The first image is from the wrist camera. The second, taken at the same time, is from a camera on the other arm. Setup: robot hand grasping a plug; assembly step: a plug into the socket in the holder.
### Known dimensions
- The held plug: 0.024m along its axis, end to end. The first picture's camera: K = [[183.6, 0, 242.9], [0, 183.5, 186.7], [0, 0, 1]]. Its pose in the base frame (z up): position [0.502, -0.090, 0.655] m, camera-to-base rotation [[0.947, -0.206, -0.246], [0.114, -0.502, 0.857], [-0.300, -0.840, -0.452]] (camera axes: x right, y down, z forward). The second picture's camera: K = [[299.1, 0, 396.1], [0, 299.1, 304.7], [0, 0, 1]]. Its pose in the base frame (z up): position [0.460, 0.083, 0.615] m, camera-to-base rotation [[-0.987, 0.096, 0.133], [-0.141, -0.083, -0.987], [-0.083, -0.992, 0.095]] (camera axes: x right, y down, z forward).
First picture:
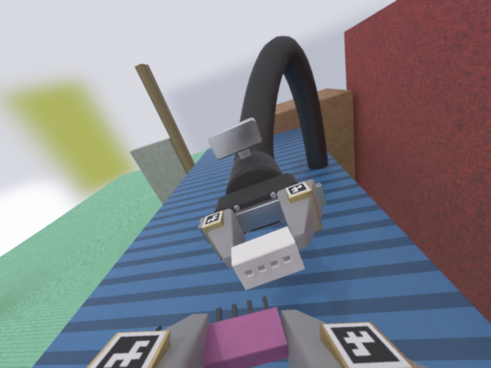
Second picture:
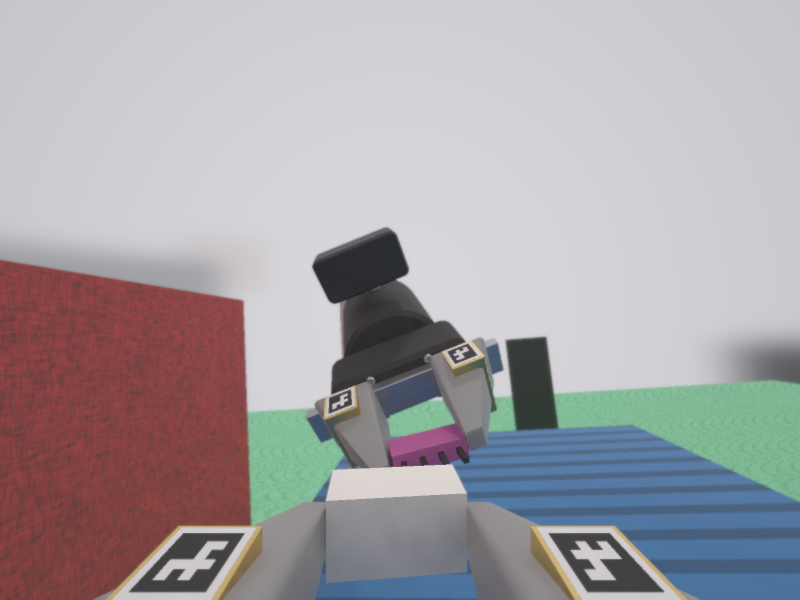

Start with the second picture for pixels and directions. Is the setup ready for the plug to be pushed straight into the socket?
Not yet. Swing the plug's tail end 3 degrees to the right, pivoting on its leading end. Roll it 11 degrees anticlockwise, as seen from its tail end. Shift the plug 17.3 mm to the left and 5.3 mm toward the viewer. Then guide it straight in.

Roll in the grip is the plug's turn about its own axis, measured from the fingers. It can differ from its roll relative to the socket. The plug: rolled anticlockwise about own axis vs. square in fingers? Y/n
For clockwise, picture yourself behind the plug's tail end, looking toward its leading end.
Yes
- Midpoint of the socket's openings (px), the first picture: (268, 266)
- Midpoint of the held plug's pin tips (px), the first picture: (241, 303)
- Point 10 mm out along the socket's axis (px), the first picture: (271, 280)
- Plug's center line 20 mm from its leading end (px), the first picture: (246, 348)
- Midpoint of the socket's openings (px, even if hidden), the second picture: (394, 495)
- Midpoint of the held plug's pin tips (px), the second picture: (437, 468)
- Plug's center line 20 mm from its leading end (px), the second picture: (425, 444)
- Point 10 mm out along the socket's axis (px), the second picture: (392, 478)
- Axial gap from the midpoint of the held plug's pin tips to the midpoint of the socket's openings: 16.5 mm
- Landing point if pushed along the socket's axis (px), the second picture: (448, 495)
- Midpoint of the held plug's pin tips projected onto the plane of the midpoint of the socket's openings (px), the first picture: (240, 277)
